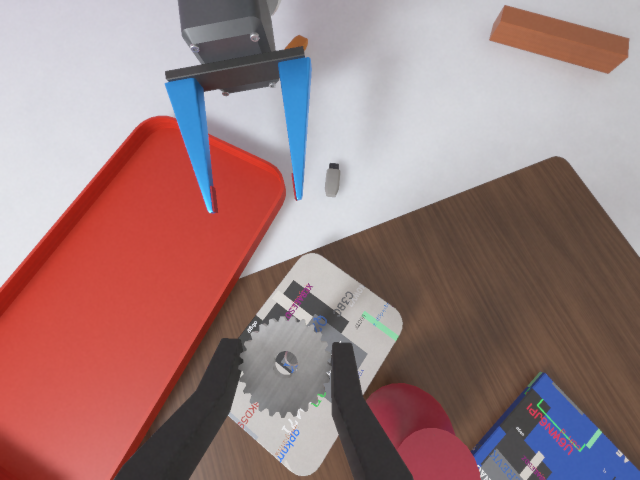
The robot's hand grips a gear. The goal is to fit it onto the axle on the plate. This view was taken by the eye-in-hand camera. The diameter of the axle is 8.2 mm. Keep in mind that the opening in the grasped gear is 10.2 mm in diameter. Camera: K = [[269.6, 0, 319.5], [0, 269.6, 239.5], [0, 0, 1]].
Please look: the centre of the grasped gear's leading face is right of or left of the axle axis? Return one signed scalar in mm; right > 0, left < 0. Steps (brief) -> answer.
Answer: Leading end at [287, 361], axle at [293, 356]
Gap along the axis ≈ 8.4 mm
Pushed straight on, it lands at [289, 358]
Its miss has a component of 4.2 px left
Scale that way ≈ 2.18 px/mm
Offset = 4.2 / 2.18 = 1.9 mm
Answer: -1.9

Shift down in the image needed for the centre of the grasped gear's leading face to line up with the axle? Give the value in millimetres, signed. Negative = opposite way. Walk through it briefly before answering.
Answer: Leading end at [287, 361], axle at [293, 356]
Gap along the axis ≈ 8.4 mm
Pushed straight on, it lands at [289, 358]
Its miss has a component of 2.1 px down in the image
Scale that way ≈ 2.35 px/mm
Offset = 2.1 / 2.35 = 0.9 mm
Answer: -0.9
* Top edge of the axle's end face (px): [293, 349]
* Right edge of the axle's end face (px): [300, 356]
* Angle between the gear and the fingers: 49°
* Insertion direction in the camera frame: [-0.02, 0.28, 0.96]
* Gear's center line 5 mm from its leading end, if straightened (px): [286, 363]
